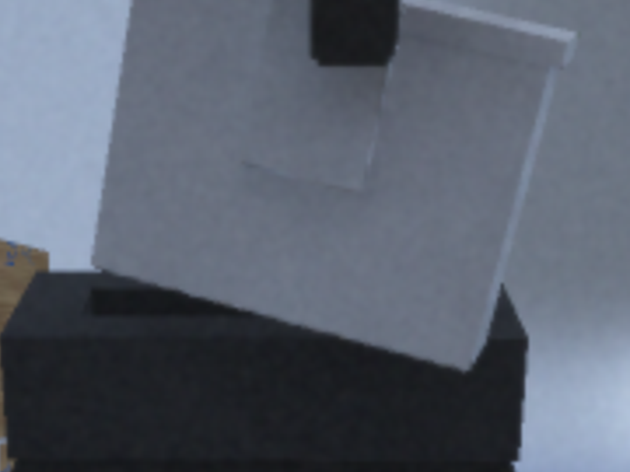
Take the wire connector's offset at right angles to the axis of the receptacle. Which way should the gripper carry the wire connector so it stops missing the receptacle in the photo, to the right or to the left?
It should carry it to the left.
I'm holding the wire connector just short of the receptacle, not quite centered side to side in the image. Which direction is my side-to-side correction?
Leftward.
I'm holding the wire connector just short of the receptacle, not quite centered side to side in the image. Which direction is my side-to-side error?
Rightward.
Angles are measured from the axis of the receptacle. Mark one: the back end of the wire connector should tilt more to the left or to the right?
left
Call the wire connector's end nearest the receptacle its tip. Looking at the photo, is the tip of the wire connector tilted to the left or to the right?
To the left.
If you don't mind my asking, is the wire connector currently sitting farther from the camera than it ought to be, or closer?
closer
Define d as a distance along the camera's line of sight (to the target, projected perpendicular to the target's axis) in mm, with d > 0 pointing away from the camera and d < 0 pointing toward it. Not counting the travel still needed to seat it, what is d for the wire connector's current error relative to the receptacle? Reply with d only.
-13.2
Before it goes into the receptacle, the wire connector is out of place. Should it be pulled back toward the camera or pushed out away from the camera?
Pushed out
